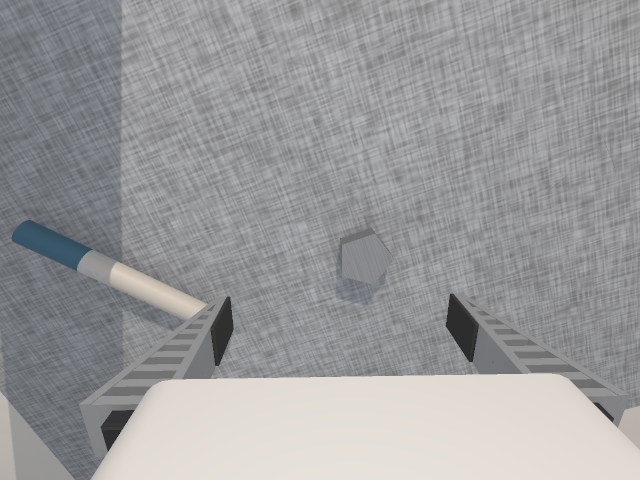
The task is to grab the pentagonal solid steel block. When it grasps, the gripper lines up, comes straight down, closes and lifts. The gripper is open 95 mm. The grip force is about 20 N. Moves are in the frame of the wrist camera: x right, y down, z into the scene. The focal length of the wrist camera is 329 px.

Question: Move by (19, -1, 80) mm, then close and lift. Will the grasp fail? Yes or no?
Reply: Yes
